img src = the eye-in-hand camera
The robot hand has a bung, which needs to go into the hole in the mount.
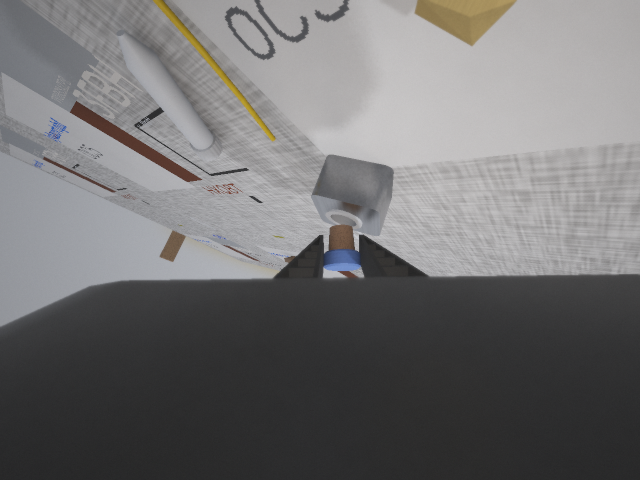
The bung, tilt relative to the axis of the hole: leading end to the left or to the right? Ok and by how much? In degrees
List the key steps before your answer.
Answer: Leading end at (341, 228)
20 mm back along its center line: (341, 260)
If it were straight, that would be at (330, 258)
The difference has a component of 11.6 px to the right
At about 1.69 px/mm, that's 11.6 / 1.69 = 6.9 mm
Its back end leans asin(6.9 / 20) = 20° that way, so its leading end points to the left
Answer: 20 degrees left
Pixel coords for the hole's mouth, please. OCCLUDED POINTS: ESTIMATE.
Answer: (343, 220)
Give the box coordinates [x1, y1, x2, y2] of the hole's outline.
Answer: [330, 214, 356, 226]
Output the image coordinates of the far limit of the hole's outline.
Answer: (341, 224)
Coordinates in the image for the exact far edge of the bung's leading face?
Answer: (339, 231)
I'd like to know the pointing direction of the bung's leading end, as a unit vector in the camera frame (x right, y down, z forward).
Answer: [-0.01, -0.96, 0.27]
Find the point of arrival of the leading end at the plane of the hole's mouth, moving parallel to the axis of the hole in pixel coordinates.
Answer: (343, 221)
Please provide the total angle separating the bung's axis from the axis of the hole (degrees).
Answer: 20
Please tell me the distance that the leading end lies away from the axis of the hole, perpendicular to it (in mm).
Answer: 2.0
